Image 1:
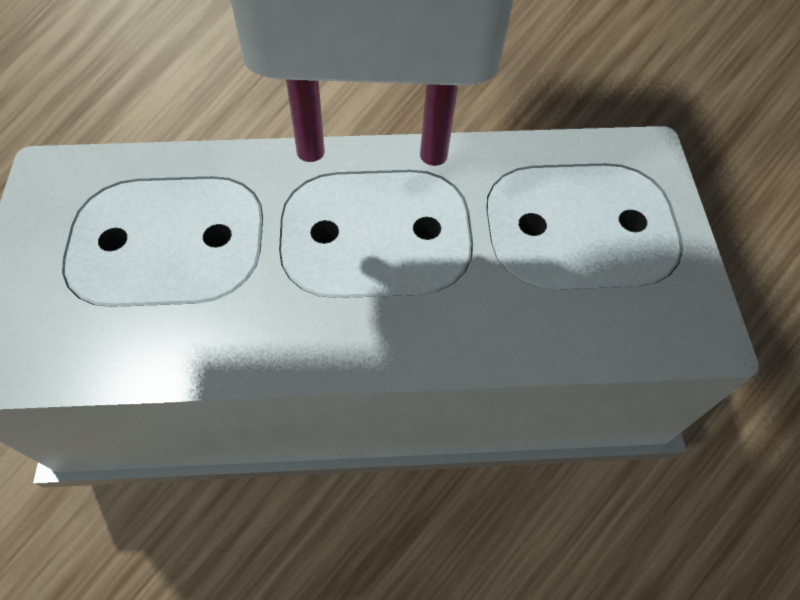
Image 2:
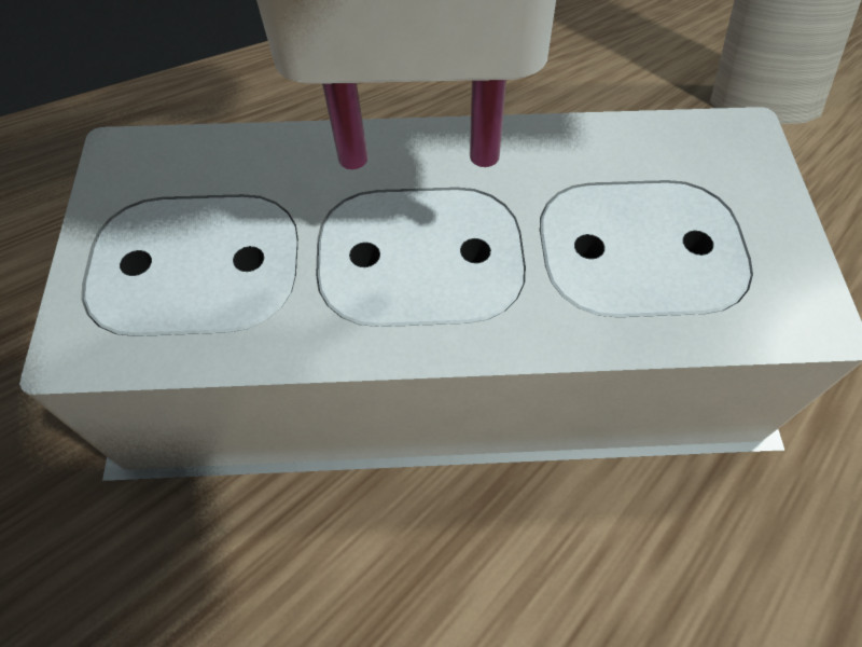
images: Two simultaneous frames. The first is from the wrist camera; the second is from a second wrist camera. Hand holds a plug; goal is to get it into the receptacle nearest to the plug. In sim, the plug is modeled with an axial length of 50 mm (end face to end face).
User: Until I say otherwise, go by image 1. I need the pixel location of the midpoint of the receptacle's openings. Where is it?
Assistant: (375, 229)
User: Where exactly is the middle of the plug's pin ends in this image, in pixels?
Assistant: (372, 155)
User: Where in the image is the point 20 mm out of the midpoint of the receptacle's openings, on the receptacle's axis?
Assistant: (372, 155)
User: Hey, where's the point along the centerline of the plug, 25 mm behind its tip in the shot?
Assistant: (372, 11)
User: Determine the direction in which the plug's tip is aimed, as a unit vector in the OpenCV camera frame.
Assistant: [-0.04, 0.50, 0.87]
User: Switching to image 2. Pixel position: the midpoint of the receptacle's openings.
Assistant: (420, 252)
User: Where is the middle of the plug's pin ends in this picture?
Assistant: (418, 159)
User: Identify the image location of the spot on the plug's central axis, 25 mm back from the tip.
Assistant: (409, 5)
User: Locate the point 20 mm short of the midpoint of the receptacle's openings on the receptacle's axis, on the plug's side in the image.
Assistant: (419, 172)
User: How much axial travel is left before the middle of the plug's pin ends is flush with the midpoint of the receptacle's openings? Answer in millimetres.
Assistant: 21 mm
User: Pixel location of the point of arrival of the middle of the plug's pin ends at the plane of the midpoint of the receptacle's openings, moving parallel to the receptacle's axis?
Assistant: (420, 246)
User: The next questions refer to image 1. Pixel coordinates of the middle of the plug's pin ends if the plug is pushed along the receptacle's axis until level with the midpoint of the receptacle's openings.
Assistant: (376, 235)
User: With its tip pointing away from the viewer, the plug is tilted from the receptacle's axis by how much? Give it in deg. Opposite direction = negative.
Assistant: 0
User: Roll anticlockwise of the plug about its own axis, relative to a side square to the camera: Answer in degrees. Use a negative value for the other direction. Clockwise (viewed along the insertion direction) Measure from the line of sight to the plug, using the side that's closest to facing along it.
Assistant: -1
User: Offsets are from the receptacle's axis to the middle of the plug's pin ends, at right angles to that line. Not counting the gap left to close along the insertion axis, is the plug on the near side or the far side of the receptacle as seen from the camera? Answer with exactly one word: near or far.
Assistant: near
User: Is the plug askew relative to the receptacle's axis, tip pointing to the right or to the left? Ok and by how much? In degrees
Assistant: left, 2 degrees
